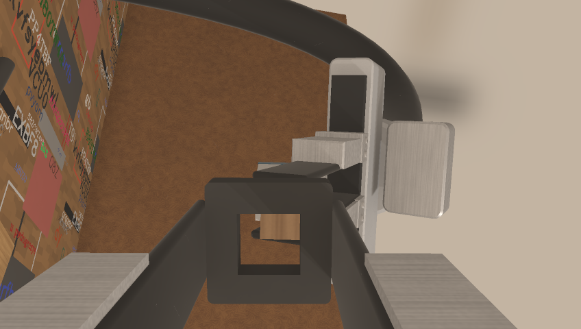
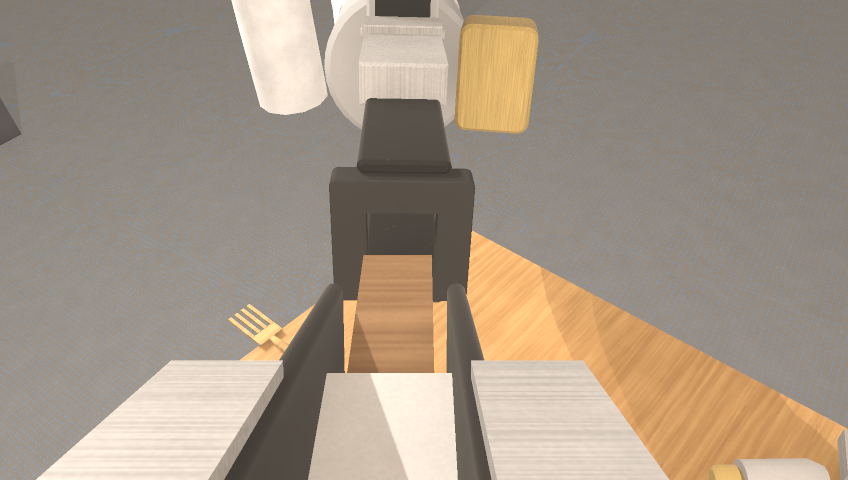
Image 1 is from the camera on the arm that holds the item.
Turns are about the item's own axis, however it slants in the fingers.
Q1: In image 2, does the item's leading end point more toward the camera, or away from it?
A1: Toward
